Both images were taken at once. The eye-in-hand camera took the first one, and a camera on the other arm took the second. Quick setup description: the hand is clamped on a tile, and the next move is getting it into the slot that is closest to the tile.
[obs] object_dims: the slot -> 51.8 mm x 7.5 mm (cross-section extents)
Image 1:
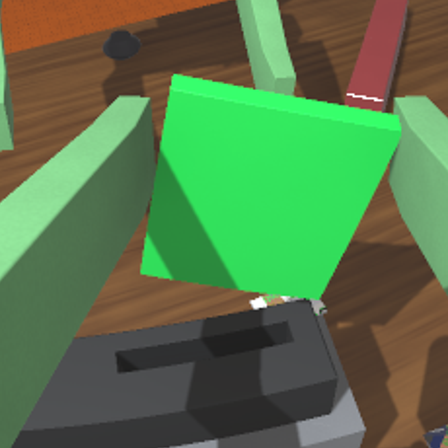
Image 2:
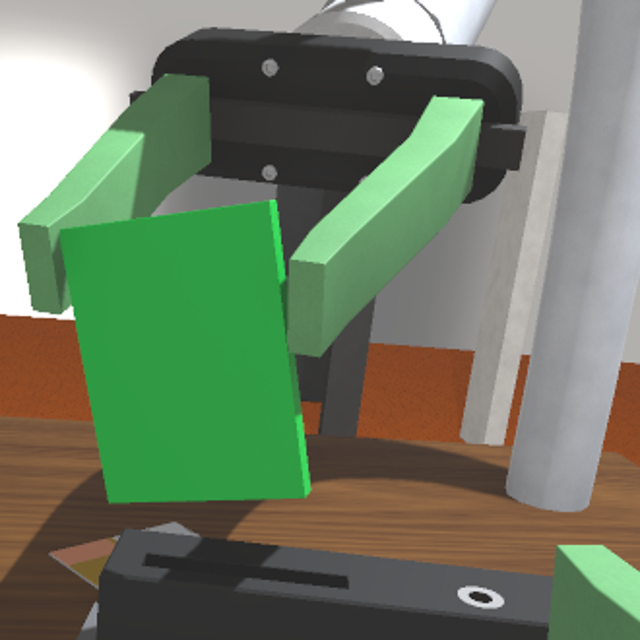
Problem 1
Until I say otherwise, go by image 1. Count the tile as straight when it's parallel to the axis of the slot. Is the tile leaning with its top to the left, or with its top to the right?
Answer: Top to the right
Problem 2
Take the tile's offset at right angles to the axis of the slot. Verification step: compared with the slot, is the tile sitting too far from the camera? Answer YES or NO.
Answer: YES
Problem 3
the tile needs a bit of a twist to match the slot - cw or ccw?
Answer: ccw
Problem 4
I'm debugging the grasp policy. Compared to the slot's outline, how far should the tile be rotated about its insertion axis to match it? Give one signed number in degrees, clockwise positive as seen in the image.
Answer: -14°
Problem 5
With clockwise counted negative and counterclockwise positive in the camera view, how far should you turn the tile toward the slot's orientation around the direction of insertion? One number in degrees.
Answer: +14°
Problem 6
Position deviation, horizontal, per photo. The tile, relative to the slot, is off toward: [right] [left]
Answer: Right
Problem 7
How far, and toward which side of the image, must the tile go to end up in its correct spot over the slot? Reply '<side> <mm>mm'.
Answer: left 10.0mm
